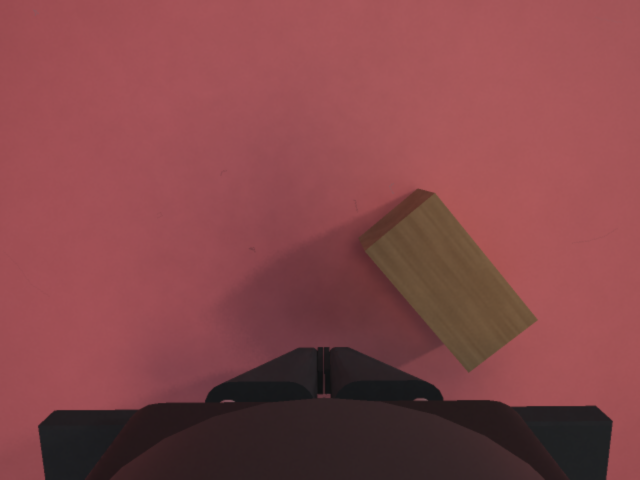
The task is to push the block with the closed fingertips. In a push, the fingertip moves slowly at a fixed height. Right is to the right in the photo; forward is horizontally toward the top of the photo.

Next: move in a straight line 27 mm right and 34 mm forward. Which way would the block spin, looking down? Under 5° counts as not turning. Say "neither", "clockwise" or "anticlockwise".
clockwise

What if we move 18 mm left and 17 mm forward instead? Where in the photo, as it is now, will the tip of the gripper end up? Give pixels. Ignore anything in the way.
[260, 299]
